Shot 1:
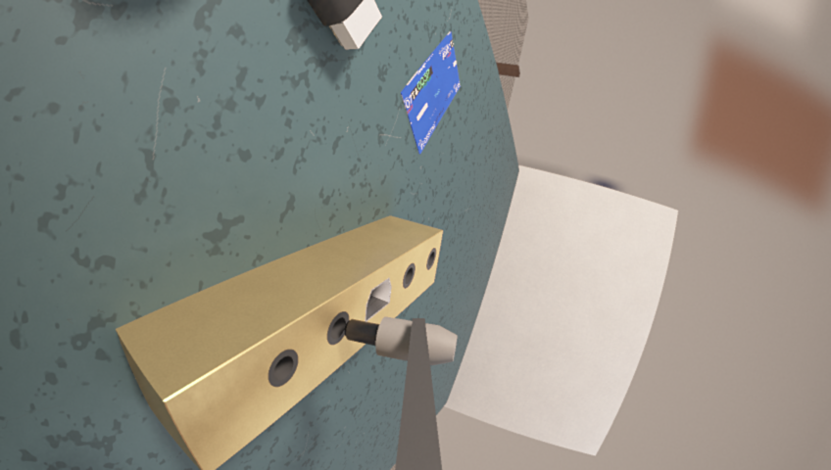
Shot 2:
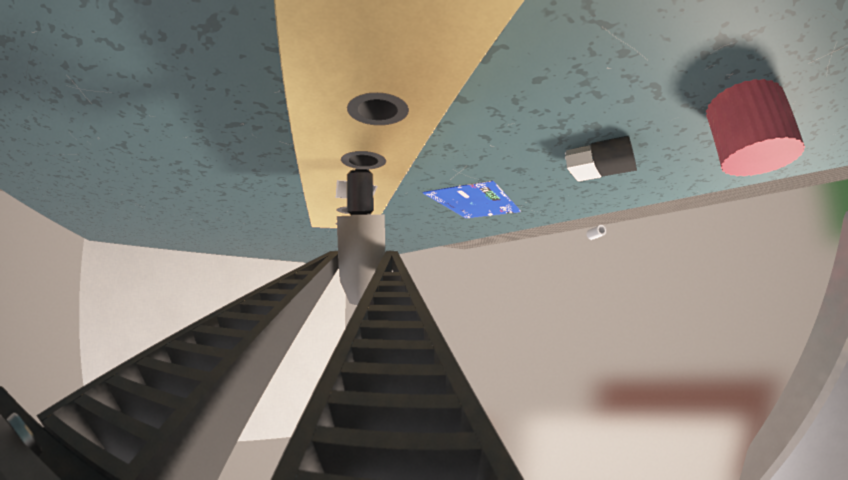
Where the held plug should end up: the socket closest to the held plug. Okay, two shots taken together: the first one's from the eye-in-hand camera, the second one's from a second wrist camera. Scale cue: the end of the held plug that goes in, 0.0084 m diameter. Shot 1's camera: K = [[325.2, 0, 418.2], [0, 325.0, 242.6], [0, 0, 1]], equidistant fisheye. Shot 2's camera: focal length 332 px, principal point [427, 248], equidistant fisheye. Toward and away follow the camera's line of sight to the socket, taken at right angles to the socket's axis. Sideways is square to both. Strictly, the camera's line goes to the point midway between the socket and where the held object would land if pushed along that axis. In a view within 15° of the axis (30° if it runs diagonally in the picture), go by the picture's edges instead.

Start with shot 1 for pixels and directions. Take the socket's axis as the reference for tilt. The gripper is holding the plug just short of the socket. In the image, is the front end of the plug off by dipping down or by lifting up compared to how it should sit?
down
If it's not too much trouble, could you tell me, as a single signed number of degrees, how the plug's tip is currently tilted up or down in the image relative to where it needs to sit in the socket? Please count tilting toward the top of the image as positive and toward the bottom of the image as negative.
-13°
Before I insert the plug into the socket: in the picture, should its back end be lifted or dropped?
Dropped
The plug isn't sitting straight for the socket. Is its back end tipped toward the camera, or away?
Away
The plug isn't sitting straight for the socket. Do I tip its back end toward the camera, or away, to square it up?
Toward
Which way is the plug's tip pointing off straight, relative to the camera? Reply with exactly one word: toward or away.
toward
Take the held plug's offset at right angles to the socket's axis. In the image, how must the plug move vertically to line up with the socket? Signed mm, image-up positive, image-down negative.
-1.3 mm
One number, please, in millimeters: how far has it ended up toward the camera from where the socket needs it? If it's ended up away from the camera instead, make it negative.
-2.5 mm
